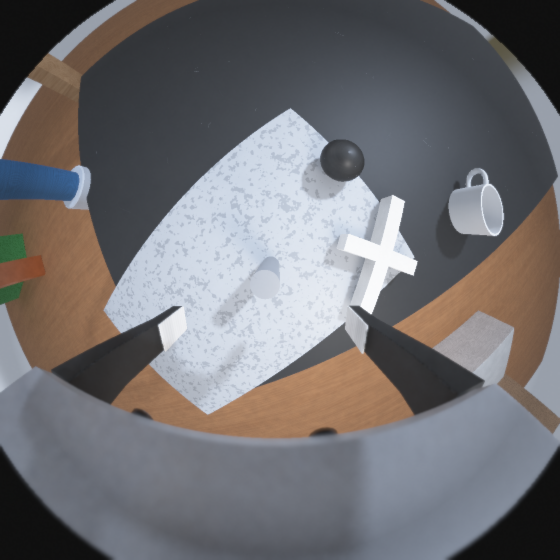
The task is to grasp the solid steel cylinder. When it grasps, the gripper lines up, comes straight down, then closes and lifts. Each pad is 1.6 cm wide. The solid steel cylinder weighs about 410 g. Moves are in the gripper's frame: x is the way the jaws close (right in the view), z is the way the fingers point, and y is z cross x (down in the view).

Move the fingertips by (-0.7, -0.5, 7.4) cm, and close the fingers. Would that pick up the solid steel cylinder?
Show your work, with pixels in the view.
Open fingertips: (209, 284) and (315, 283)
Their height above the table: 8.5 cm
Way in: clear.
The fingers overlap it by 3.2 cm from their tips.
Width at the pads: 2.5 cm
Once gripped, the pads press on it head-on.
Weight: about 410 g
Center of mass: (268, 272), 0.7 cm horizontally from the middle of where it's gripped
The pads can hold that.
Answer: Yes

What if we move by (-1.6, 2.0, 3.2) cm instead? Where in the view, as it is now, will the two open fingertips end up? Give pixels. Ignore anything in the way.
(187, 324) and (311, 325)

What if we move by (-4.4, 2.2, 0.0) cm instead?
(142, 341) and (276, 350)

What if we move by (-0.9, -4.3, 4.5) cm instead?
(194, 248) and (320, 245)

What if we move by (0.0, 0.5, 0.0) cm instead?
(186, 324) and (345, 324)

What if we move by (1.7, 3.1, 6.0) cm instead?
(233, 324) and (340, 322)

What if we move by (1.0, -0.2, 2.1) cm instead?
(208, 305) and (350, 303)

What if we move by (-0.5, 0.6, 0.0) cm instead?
(180, 325) and (337, 326)

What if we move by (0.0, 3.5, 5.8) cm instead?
(215, 328) and (323, 328)
